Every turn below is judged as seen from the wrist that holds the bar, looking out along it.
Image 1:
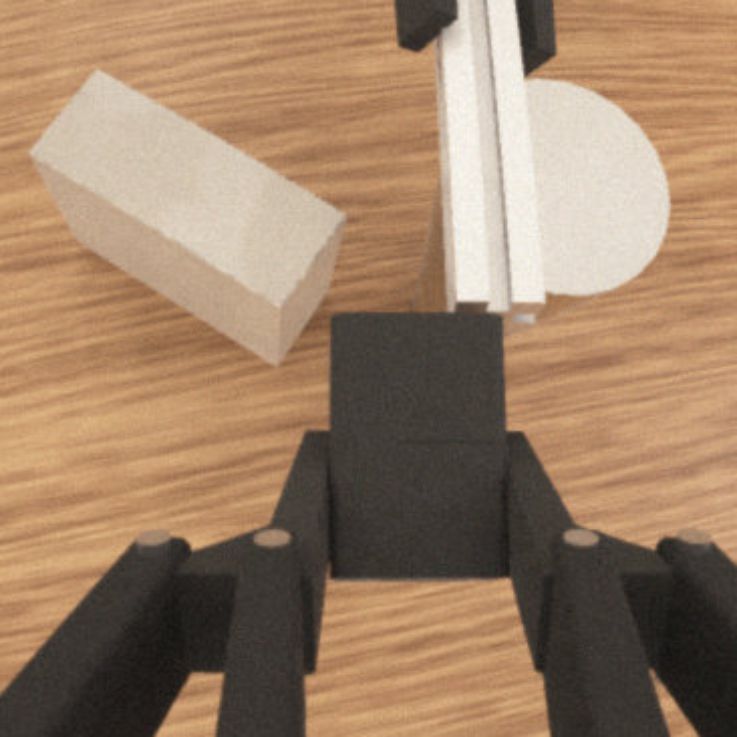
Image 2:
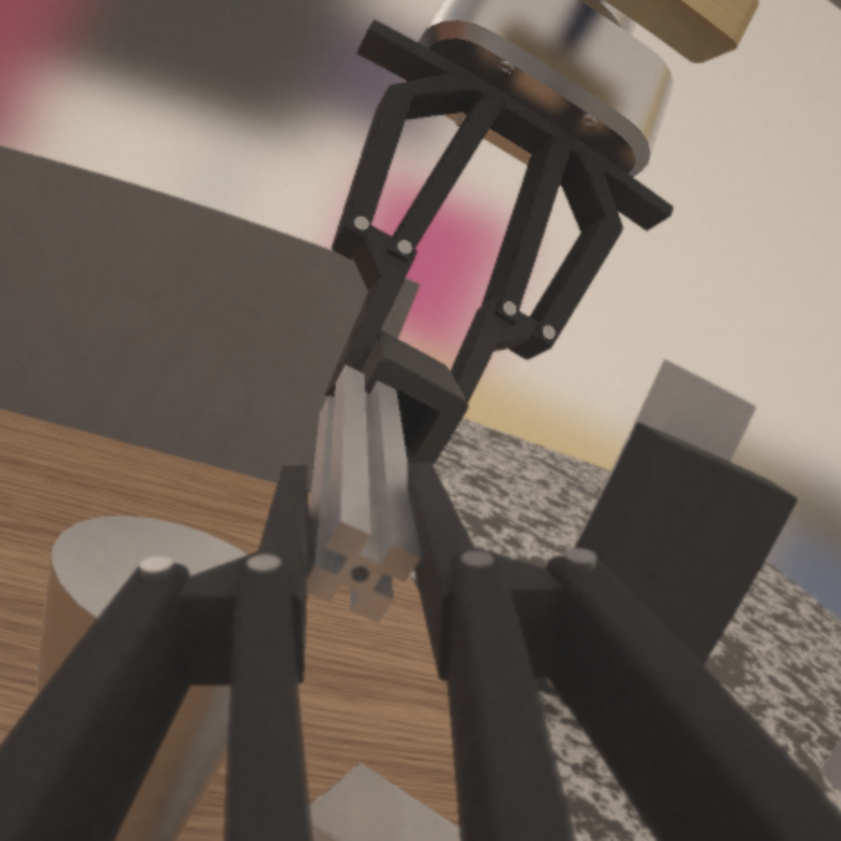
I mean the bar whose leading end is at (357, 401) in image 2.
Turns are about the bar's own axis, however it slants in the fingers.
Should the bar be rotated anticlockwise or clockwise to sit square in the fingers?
anticlockwise
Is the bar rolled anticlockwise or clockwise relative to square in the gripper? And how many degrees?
clockwise, 27.4 degrees
